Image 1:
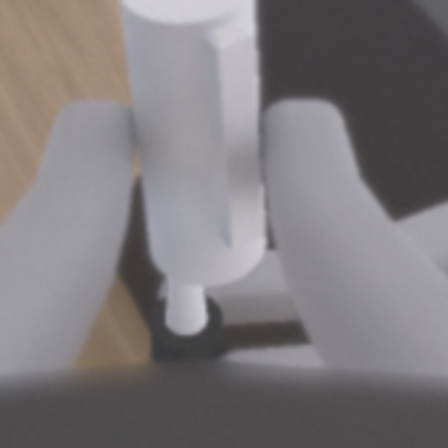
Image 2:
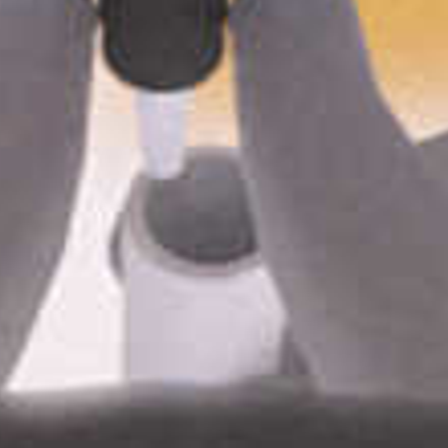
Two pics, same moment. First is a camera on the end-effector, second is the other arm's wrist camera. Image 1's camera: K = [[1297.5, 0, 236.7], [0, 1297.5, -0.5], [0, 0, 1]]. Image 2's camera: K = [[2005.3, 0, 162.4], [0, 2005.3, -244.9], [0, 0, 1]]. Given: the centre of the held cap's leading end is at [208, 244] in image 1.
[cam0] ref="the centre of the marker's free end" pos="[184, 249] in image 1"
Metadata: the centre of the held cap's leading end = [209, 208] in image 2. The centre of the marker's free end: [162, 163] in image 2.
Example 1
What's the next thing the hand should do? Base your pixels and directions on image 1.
Tilt the held cap's rear end 3 degrees right, pivoting on its leading end. Move the held cap 0.0026 m left and 0.0024 m away from the camera. Then push it straight on.
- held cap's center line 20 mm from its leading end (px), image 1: [195, 96]
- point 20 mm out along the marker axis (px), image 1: [179, 105]
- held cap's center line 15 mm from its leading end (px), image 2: [202, 337]
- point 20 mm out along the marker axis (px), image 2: [162, 345]
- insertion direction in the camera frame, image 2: [0.00, -0.80, -0.60]
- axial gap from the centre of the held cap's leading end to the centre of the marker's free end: 0.0031 m
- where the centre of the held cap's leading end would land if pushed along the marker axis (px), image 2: [210, 178]
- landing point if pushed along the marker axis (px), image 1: [208, 265]
